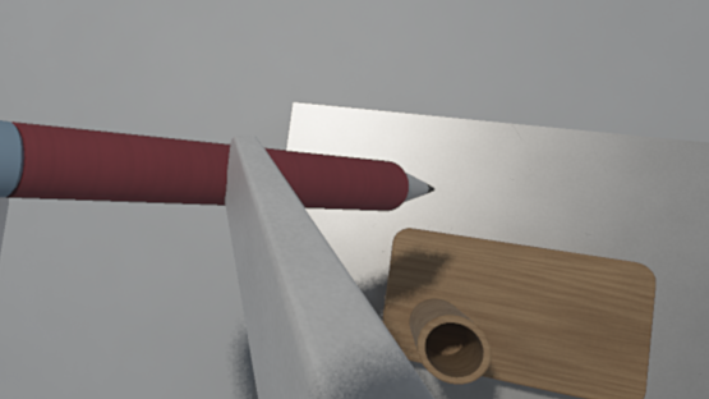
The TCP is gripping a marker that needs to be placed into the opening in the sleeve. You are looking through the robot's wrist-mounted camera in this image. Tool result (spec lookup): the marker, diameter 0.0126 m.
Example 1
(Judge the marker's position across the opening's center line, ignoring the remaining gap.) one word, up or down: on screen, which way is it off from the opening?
up
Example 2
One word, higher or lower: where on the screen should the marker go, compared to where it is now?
lower
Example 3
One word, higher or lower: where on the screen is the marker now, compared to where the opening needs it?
higher
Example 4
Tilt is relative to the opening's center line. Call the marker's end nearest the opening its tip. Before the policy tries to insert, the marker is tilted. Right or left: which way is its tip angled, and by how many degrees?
Right, 34.9 degrees
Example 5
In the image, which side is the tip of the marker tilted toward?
Right
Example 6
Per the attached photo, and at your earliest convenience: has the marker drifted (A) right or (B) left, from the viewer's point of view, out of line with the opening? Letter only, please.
B
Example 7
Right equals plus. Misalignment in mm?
-3.0 mm
